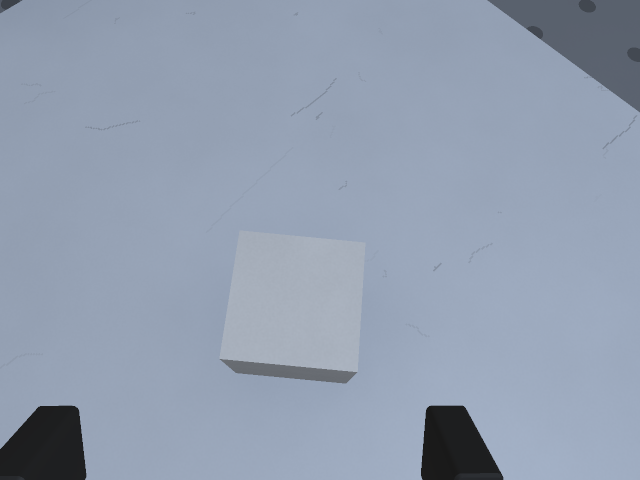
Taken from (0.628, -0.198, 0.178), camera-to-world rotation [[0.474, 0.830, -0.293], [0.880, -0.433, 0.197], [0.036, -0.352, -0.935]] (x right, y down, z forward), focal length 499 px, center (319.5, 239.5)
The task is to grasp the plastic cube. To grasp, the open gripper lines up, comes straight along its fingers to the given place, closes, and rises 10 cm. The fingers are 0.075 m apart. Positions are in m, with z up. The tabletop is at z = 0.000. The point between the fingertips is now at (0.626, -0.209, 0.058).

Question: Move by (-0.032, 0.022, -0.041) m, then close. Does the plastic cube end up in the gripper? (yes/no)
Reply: yes

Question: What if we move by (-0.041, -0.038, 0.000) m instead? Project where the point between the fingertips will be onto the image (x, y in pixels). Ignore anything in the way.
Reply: (30, 358)

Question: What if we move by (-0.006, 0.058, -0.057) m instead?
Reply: (408, 339)
